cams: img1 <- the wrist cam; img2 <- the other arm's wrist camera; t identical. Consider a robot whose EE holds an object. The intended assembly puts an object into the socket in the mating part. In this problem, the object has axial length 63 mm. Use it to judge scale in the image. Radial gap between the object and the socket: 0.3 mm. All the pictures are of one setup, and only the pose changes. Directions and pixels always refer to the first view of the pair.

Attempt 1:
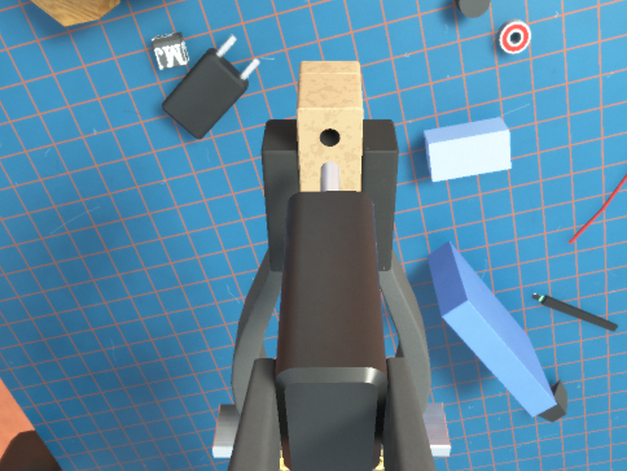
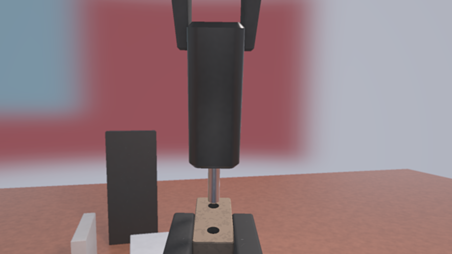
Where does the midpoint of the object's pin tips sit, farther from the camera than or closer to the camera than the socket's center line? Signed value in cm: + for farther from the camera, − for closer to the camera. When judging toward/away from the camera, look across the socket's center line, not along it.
0.00
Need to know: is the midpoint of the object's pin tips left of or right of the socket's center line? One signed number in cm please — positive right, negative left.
0.00
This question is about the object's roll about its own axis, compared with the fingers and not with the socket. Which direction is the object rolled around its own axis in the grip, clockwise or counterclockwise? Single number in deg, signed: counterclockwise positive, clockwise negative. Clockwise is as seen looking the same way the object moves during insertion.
0
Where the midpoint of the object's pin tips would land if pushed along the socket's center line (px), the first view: [330, 170]
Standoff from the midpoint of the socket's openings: 1.27 cm

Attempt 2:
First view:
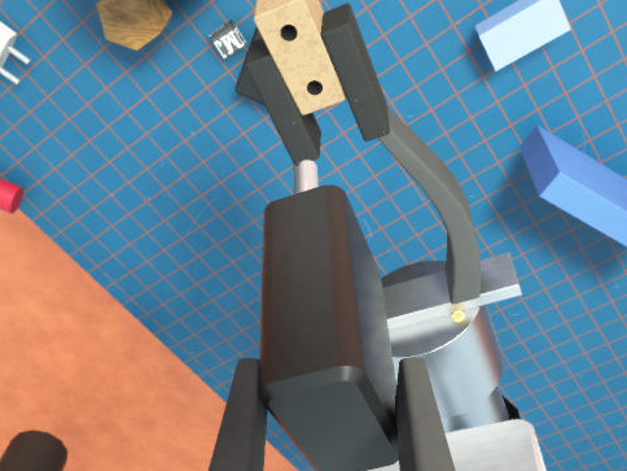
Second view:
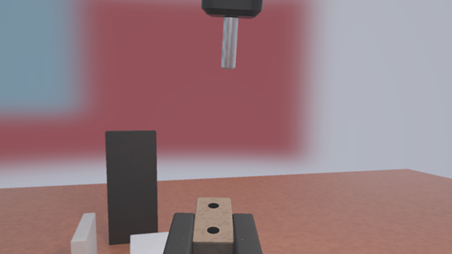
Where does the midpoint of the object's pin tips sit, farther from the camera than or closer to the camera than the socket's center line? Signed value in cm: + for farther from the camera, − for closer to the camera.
+0.10
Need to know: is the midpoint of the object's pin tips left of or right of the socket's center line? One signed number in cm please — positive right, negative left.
+0.53
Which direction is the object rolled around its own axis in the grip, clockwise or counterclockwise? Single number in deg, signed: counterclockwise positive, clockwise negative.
+19
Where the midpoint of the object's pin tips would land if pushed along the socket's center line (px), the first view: [319, 64]
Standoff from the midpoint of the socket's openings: 6.23 cm

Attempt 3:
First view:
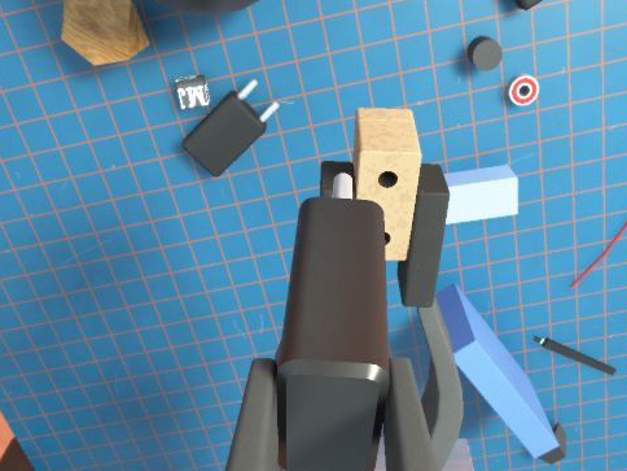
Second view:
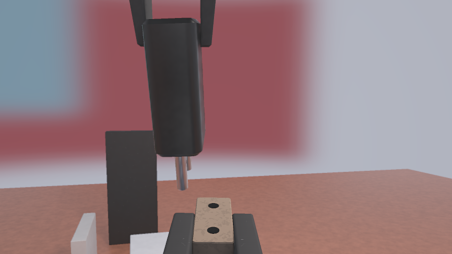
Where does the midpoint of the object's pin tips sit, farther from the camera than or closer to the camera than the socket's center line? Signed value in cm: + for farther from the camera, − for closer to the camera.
-0.97
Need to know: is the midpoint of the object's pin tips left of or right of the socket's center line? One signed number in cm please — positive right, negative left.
-1.11
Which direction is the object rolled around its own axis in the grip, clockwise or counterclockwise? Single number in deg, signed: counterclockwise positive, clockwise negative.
-3
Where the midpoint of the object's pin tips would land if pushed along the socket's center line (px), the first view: [339, 182]
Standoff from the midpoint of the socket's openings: 1.38 cm
